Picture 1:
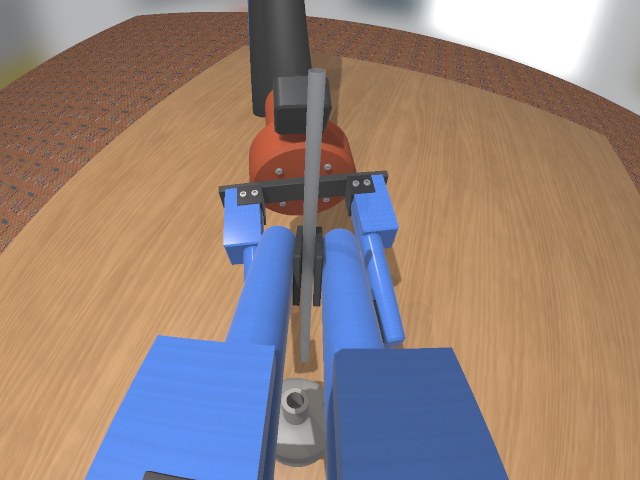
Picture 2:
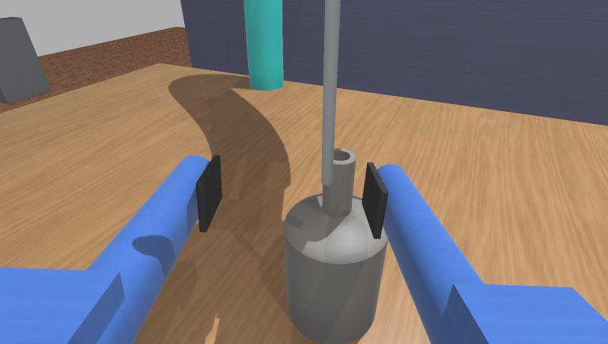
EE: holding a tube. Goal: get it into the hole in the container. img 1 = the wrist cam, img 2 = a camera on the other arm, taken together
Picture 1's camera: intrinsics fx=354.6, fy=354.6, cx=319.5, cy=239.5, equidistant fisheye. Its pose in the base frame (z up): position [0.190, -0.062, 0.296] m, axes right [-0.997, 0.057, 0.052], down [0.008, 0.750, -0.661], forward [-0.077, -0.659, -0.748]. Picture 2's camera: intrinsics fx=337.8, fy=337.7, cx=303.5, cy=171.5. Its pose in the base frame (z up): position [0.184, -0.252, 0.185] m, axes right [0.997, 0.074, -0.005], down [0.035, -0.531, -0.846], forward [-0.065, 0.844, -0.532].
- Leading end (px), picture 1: [304, 358]
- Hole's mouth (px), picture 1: [295, 400]
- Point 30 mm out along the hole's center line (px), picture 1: [294, 383]
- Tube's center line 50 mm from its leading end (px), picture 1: [306, 308]
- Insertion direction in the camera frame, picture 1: [-0.05, 0.66, 0.75]
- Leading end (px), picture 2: [326, 181]
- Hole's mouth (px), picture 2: [339, 155]
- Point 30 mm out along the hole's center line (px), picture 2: [343, 93]
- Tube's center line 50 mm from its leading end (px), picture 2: [330, 57]
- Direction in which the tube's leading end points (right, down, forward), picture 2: [0.01, 0.81, 0.59]
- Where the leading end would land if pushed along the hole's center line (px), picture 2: [326, 184]
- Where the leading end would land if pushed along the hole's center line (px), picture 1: [304, 359]
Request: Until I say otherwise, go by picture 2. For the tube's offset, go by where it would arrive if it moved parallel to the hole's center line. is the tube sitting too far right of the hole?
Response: no
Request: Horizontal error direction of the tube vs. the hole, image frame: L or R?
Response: L
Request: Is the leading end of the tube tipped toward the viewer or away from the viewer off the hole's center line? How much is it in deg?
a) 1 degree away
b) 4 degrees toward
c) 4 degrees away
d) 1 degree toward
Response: c
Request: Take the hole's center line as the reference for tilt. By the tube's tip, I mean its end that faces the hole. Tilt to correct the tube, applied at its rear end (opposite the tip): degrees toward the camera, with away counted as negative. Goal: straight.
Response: -4°
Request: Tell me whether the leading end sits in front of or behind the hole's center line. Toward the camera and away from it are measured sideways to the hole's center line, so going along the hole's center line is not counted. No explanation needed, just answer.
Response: In front
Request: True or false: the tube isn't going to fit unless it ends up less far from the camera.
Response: False
